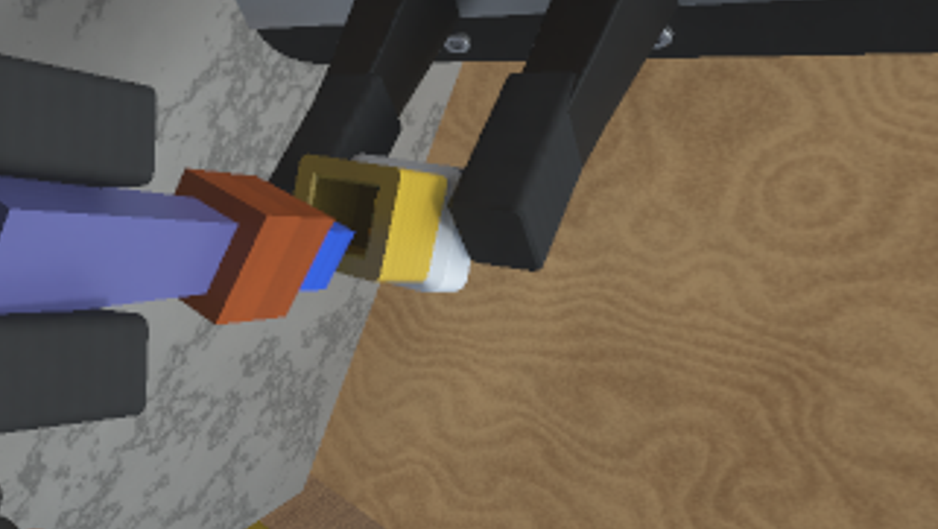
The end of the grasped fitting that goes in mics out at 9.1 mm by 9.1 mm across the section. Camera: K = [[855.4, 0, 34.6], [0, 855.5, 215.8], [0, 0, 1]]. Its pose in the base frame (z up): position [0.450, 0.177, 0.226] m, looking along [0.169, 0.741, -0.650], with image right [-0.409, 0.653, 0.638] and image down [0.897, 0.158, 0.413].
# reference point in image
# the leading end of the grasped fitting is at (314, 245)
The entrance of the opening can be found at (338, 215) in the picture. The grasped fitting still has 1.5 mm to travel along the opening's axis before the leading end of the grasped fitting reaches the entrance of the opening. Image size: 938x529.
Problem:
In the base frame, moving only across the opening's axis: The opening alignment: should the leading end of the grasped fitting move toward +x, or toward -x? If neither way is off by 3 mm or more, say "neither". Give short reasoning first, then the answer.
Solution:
Move toward the bottom of the picture ≈ -4.5 mm, along [0.93, 0.11, 0.36]
Move away from the viewer ≈ -2.5 mm, along [0.34, 0.16, -0.93]
x: -4.5 × 0.93 + -2.5 × 0.34 = -5.0 mm
=> -x
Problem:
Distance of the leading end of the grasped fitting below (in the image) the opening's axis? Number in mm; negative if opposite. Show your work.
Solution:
Leading end at (314, 245), opening at (338, 215)
Gap along the axis ≈ 1.5 mm
Pushed straight in, it lands at (320, 245)
Its miss has a component of 31.6 px toward the bottom of the picture
Scale that way ≈ 7.01 px/mm
Offset = 31.6 / 7.01 = 4.5 mm
=> 4.5
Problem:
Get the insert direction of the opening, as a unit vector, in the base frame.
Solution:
[-0.16, 0.98, 0.11]
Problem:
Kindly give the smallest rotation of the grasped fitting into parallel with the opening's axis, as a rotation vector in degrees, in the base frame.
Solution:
[6, 1, 1]
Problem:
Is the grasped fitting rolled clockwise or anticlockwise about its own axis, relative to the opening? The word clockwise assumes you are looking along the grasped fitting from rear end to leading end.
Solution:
clockwise
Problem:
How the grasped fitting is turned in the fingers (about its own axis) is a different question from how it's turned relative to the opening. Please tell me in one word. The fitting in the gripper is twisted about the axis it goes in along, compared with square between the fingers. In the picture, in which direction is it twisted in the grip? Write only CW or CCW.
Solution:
CW
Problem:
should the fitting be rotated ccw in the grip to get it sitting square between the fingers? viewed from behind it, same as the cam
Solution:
yes
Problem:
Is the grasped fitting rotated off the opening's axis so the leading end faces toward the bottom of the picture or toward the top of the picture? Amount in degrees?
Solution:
up, 1 degree
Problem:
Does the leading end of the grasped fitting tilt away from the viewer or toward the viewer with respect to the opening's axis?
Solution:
away
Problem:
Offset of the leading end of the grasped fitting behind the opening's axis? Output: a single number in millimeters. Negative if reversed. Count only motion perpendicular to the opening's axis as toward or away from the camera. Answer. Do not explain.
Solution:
2.5
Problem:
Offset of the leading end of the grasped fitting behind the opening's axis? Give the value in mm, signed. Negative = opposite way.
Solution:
2.5
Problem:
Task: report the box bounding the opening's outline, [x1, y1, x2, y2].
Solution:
[302, 176, 376, 256]
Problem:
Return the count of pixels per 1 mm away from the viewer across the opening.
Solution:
6.4
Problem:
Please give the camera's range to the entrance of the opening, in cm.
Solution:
12.8 cm
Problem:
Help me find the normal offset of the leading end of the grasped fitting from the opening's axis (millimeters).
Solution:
5.2 mm
